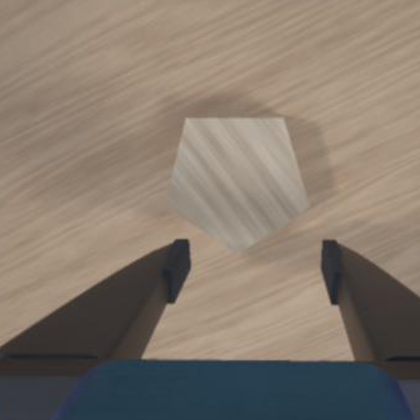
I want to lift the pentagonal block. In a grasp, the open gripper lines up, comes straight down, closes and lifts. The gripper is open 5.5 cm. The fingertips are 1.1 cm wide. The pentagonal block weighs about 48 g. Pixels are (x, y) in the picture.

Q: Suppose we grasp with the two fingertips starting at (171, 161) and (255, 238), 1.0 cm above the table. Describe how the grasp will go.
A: It's held firmly, and lifts cleanly.
